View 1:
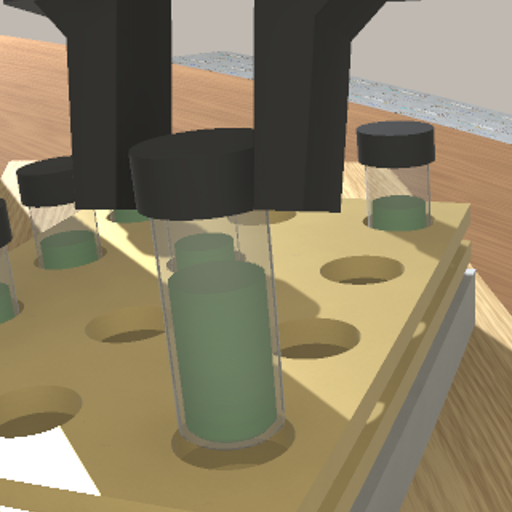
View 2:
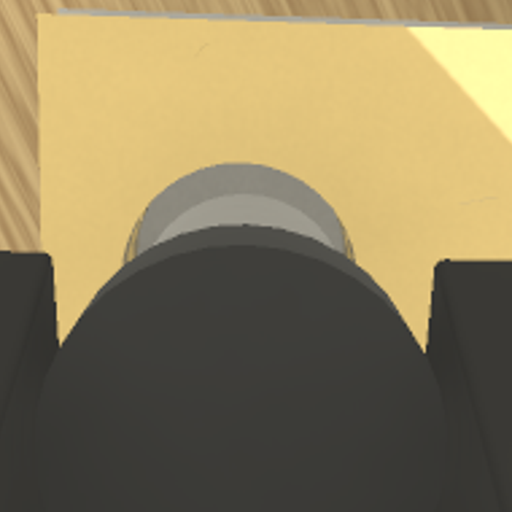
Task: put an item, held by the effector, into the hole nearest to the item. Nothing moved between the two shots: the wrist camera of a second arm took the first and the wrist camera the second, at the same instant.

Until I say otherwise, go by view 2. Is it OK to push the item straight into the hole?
Yes. It's lined up and straight, so slide it straight in.

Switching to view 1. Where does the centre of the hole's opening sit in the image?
[233, 437]

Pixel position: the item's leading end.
[232, 425]

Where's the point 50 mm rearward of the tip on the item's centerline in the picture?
[205, 181]

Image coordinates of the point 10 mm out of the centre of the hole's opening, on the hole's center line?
[228, 392]

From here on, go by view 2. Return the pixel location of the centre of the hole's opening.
[239, 283]

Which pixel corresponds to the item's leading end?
[243, 297]

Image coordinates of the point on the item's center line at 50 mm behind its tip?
[241, 421]

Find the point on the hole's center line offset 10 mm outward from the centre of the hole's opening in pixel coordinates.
[238, 299]

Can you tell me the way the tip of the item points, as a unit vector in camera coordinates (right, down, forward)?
[-0.02, -0.29, 0.96]

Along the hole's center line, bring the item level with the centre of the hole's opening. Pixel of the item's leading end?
[243, 294]

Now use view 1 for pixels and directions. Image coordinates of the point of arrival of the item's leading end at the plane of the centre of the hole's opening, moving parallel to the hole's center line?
[232, 434]
